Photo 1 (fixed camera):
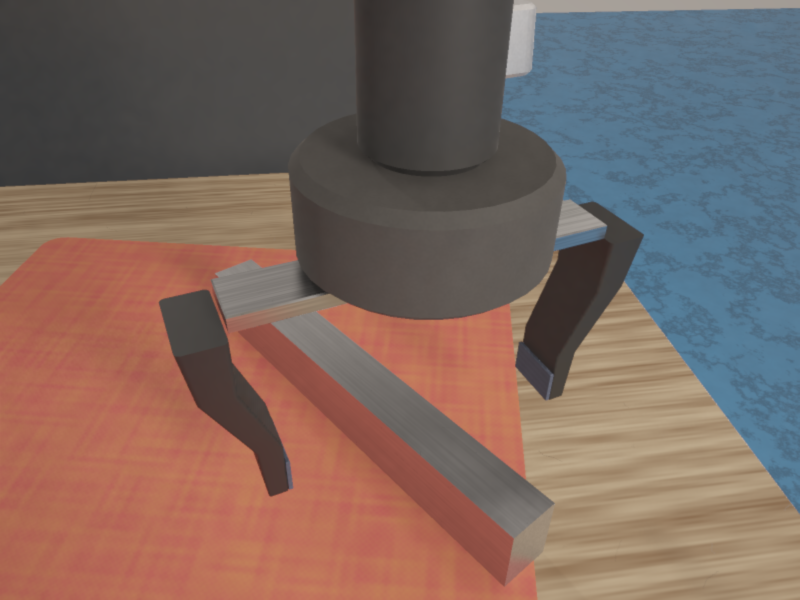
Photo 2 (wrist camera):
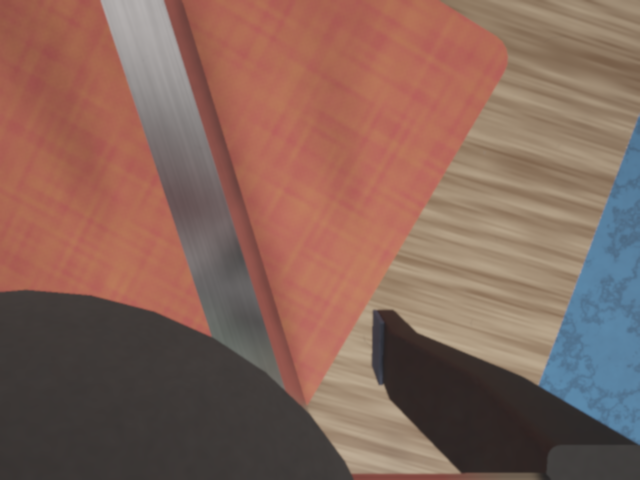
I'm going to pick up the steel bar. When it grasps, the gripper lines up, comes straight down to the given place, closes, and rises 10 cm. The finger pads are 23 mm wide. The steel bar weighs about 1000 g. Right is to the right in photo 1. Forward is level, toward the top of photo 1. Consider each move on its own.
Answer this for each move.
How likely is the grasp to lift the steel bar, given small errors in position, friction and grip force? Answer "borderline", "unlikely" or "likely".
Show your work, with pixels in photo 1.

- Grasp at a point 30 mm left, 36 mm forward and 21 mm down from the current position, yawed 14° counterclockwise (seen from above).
Open fingertips: [241, 451] and [435, 348]
Their height above the table: 9 mm
Way in: clear.
The fingers overlap it by 20 mm from their tips.
Width at the pads: 22 mm
Once gripped, the pads press on it head-on.
Weight: about 1000 g
Center of mass: [352, 389], 3 mm horizontally from the middle of where it's gripped
The pads can hold that.
Answer: likely

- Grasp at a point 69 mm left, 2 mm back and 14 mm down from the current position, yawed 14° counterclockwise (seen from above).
Open fingertips: [111, 518] and [353, 391]
Their height above the table: 16 mm
Way in: a finger hits the steel bar at [338, 356].
Answer: unlikely

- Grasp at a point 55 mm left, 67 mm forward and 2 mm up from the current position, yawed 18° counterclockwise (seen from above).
Open fingertips: [196, 362] and [382, 270]
Their height above the table: 32 mm
Way in: clear.
Between the pads: nothing. They close 3 mm short of it.
Answer: unlikely
